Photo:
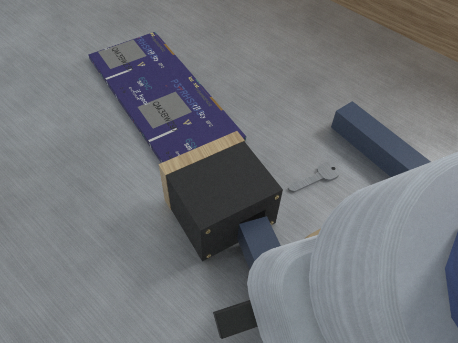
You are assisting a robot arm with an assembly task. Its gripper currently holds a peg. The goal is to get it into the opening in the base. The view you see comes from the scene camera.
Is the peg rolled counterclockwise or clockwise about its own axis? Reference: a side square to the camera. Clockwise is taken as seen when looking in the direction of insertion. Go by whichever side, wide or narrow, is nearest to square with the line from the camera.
Clockwise
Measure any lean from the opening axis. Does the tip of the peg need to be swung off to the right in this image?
No.
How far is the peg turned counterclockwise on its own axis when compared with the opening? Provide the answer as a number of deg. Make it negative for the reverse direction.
-2
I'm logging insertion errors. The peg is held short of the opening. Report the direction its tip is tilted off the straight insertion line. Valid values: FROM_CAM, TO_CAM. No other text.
FROM_CAM
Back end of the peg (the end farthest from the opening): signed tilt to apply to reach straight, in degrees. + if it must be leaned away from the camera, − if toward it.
5°
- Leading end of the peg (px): [251, 227]
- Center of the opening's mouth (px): [251, 223]
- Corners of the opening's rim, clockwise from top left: [239, 222], [265, 209], [263, 224], [238, 237]
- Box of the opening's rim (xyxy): [238, 209, 265, 237]
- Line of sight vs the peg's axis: 63°
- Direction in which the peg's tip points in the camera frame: [-0.33, -0.75, 0.57]
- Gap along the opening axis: 2.5 mm
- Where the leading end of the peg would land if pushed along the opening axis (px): [250, 225]
